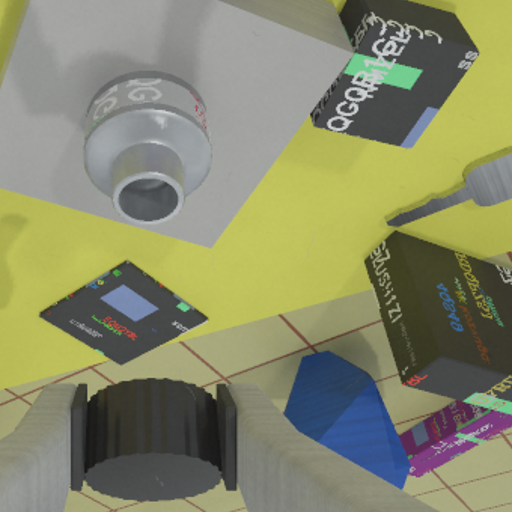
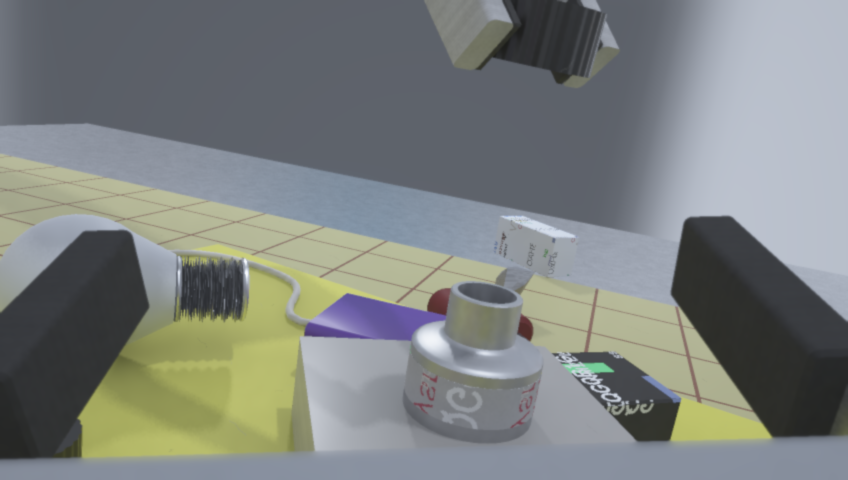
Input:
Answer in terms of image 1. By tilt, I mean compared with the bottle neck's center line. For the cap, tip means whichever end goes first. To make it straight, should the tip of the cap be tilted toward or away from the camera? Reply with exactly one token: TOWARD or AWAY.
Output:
AWAY
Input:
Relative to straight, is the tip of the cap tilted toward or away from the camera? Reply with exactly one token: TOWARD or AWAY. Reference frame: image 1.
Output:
TOWARD
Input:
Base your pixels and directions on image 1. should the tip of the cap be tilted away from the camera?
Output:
yes
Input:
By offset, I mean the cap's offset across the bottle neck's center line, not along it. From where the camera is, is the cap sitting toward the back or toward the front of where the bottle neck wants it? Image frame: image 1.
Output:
back
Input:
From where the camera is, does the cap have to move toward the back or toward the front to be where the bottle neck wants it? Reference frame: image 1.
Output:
front
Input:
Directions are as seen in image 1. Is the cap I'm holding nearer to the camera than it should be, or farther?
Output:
It's farther than it should be.
